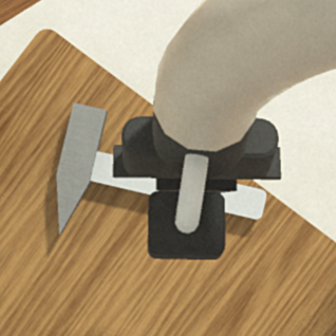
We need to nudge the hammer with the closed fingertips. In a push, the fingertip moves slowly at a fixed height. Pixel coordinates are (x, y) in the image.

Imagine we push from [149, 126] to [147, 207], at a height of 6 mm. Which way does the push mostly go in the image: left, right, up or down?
down

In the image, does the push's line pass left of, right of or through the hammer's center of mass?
Right of it

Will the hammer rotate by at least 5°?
Yes.
